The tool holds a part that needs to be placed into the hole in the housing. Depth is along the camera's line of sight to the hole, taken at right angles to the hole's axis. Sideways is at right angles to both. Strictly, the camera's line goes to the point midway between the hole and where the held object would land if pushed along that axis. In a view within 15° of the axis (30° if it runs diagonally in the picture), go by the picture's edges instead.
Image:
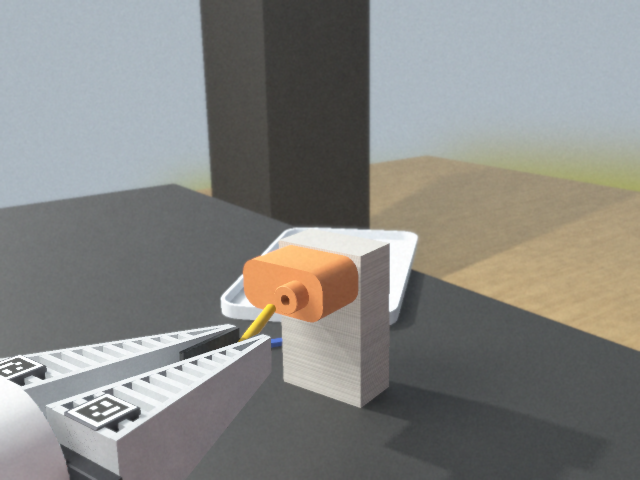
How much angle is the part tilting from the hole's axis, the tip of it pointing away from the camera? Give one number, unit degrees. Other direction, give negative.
22
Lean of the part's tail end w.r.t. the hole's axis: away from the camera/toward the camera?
Toward
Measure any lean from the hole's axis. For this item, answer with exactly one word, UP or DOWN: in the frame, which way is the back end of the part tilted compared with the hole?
DOWN
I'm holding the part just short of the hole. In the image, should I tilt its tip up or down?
Down
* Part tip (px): (270, 308)
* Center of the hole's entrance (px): (285, 300)
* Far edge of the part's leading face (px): (266, 311)
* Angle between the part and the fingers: 25°
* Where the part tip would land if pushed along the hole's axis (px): (284, 302)
